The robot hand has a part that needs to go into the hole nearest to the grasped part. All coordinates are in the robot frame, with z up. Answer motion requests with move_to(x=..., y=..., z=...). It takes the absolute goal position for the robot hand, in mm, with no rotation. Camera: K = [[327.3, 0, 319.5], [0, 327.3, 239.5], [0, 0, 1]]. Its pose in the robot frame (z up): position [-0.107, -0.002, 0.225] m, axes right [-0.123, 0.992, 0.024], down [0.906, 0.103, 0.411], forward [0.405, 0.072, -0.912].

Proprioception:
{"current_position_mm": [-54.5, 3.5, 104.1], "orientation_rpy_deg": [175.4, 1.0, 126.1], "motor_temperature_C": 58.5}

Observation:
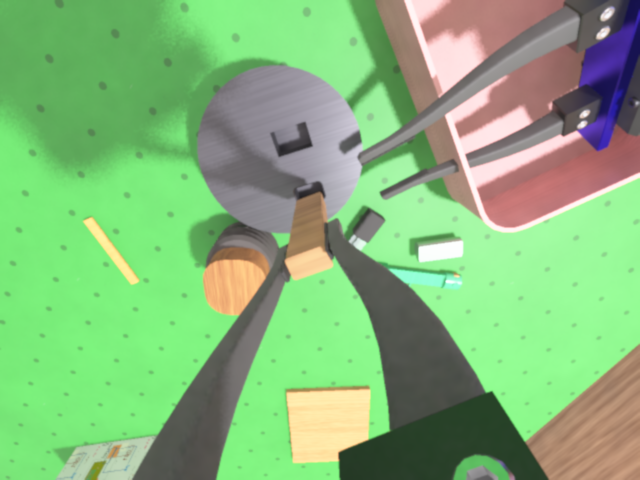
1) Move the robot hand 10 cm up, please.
move_to(x=-54.5, y=3.5, z=204.1)
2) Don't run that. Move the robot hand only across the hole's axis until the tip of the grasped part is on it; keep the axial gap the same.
move_to(x=-54.1, y=2.7, z=104.1)
